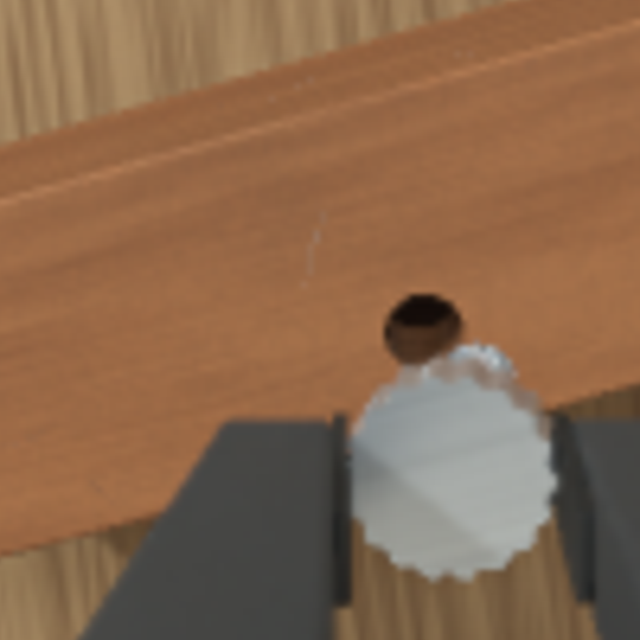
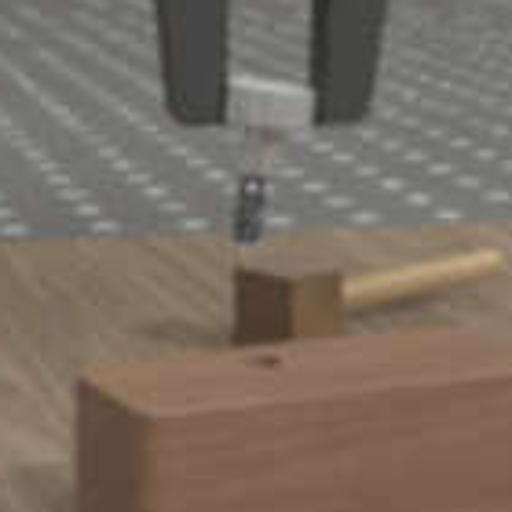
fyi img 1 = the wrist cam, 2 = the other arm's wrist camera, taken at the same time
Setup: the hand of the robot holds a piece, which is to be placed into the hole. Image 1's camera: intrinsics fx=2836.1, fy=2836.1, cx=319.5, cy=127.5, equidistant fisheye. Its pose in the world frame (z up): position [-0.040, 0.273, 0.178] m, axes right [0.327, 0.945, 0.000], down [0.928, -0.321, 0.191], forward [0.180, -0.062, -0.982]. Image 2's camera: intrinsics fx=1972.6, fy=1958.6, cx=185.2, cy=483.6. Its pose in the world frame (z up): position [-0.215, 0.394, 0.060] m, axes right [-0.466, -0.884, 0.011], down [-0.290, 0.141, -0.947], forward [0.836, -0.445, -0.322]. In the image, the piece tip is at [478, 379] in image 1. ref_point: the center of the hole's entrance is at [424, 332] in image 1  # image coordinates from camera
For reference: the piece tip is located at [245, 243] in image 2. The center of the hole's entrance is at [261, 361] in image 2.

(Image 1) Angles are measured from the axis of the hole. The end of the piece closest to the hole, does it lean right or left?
It leans right.
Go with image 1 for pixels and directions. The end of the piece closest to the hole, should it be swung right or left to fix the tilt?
It should be swung left.
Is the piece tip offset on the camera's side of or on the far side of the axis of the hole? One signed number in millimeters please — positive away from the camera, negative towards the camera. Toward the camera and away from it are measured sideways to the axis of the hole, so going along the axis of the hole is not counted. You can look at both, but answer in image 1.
-0.9
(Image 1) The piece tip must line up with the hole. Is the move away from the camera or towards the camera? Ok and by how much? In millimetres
0.9 mm away
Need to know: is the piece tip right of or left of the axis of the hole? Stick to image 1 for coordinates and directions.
Right
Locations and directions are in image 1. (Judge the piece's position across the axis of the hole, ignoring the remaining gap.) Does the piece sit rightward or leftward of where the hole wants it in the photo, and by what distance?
Rightward, 3.0 mm
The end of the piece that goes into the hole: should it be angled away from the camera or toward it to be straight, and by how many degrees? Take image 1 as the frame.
Toward the camera, 2°
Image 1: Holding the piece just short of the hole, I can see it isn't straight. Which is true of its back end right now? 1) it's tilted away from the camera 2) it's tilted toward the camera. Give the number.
2
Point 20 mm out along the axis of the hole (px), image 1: [436, 416]
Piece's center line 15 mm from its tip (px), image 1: [458, 448]
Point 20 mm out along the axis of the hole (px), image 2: [265, 217]
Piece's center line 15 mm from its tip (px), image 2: [263, 132]
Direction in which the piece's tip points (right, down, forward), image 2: [-0.14, 0.94, 0.31]
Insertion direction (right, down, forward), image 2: [-0.01, 0.95, 0.32]
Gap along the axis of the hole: 16.8 mm
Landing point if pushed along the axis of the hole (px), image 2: [243, 364]
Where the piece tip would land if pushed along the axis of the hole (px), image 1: [465, 312]
